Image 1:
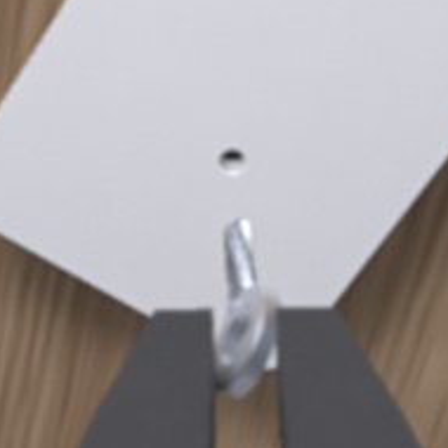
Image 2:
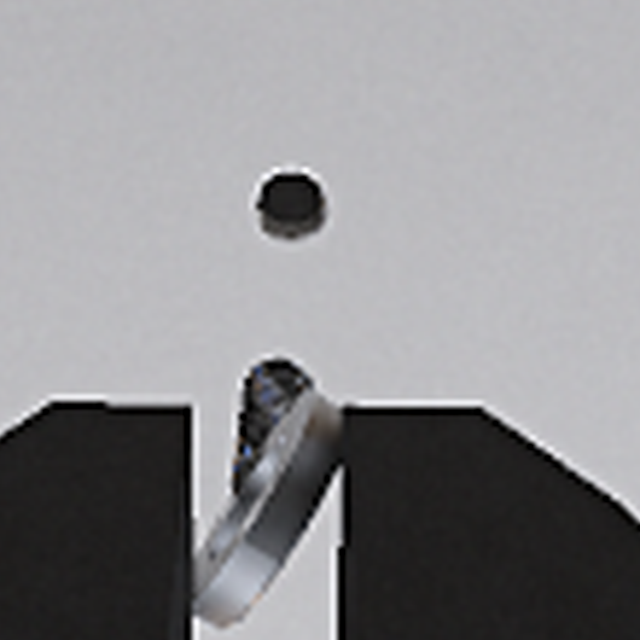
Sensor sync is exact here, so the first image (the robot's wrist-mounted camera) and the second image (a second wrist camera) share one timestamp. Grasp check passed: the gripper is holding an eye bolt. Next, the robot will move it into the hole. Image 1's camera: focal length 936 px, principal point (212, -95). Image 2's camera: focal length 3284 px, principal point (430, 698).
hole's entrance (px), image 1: (232, 161)
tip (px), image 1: (237, 231)
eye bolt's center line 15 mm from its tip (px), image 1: (242, 301)
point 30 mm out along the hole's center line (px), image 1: (233, 272)
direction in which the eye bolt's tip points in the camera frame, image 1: [-0.01, -0.24, 0.97]
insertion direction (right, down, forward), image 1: [0.02, -0.24, 0.97]
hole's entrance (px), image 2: (291, 205)
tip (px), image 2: (279, 390)
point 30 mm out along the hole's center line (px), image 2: (293, 329)
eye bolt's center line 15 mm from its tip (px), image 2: (271, 471)
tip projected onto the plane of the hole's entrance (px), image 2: (278, 273)
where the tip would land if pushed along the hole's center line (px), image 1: (236, 138)
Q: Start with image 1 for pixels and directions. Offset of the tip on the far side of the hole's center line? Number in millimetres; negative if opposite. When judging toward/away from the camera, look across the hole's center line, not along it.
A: -4
